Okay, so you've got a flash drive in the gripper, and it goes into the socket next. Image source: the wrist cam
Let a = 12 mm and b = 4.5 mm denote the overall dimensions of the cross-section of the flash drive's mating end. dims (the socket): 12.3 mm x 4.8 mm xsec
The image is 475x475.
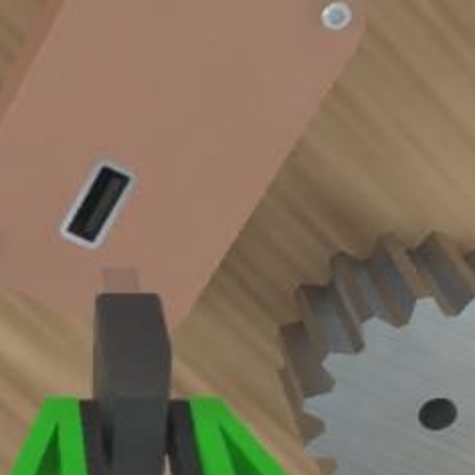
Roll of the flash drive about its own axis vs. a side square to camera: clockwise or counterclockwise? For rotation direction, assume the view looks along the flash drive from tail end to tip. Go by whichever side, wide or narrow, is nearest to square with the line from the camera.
clockwise
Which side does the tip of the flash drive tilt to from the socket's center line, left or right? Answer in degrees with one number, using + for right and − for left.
0
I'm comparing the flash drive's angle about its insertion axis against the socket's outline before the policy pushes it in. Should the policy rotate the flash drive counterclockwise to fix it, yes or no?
No.
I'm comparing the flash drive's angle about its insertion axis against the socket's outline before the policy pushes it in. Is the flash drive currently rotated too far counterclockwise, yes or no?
Yes.
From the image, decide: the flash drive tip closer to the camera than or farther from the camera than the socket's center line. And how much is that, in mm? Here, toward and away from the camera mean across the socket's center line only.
closer, 1 mm
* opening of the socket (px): [98, 204]
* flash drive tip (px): [117, 309]
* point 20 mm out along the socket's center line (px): [106, 264]
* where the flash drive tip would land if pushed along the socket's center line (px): [100, 199]
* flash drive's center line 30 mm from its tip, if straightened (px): [138, 444]
